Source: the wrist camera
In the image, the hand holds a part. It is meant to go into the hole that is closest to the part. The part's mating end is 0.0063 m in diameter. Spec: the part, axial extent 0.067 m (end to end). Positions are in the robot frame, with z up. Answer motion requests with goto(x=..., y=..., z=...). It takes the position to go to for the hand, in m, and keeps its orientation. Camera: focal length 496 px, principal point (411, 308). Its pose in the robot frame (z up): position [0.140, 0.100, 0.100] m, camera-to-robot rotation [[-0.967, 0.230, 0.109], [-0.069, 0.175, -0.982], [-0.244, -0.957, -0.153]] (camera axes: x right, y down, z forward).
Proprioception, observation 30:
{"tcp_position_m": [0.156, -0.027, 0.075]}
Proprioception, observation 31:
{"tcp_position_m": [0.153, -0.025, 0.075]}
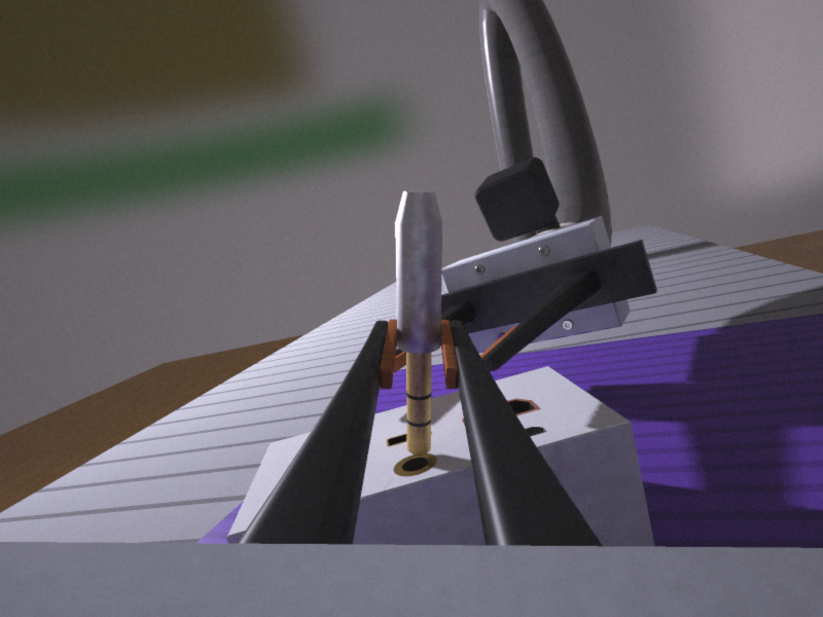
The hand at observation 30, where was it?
[0.156, -0.027, 0.075]
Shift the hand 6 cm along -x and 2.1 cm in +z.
goto(x=0.093, y=-0.025, z=0.096)
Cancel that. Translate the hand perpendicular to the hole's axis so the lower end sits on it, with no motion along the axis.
goto(x=0.154, y=-0.021, z=0.075)
